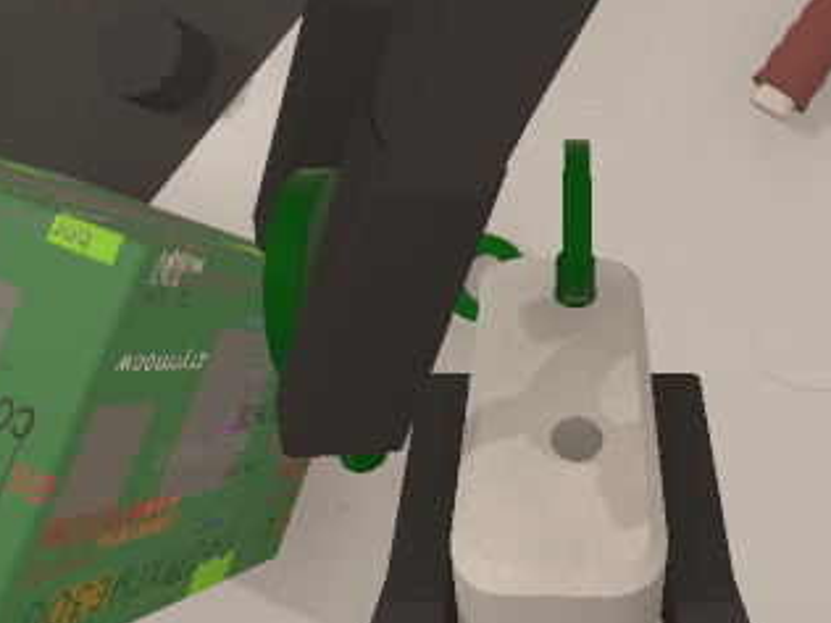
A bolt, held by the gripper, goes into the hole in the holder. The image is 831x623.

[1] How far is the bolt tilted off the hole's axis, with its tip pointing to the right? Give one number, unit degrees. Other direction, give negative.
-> 3
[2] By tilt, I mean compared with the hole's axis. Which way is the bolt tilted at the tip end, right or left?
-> Right
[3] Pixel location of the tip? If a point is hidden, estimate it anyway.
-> (365, 452)
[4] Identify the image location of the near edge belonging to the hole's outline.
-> (581, 461)
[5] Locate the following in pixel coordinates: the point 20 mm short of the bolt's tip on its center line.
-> (335, 335)
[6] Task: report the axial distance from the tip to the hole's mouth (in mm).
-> 0.3
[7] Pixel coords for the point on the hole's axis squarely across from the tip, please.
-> (576, 437)
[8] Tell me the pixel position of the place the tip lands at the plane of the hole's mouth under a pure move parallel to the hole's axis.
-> (365, 454)
